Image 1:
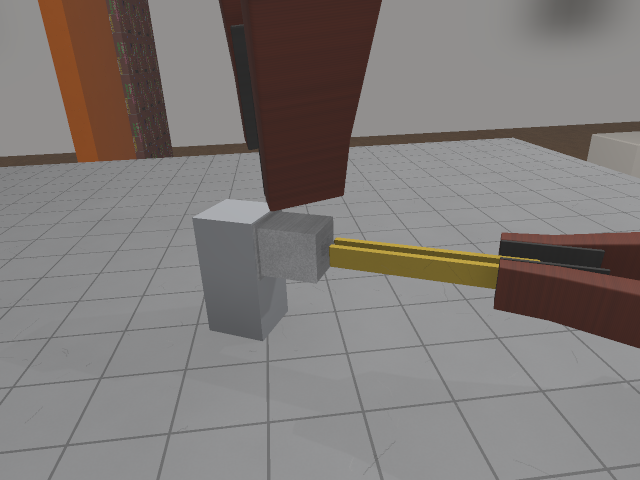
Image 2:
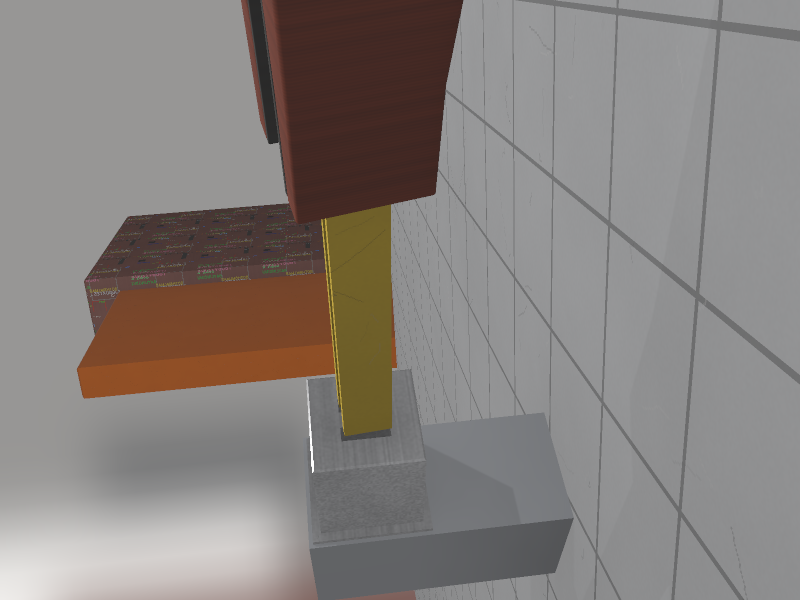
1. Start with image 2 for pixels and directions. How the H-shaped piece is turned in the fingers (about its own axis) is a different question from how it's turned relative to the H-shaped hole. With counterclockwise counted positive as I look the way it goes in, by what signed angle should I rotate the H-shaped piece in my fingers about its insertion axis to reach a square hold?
7°
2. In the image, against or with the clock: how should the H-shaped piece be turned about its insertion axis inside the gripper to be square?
against the clock
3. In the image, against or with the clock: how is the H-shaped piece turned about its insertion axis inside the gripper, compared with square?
with the clock
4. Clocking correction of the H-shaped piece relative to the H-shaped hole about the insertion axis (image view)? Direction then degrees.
CW 4 deg
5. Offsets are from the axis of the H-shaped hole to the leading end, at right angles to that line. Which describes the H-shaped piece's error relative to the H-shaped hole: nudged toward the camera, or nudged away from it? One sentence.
It's nudged toward the camera.
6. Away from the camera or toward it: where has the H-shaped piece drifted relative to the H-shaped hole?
Toward it
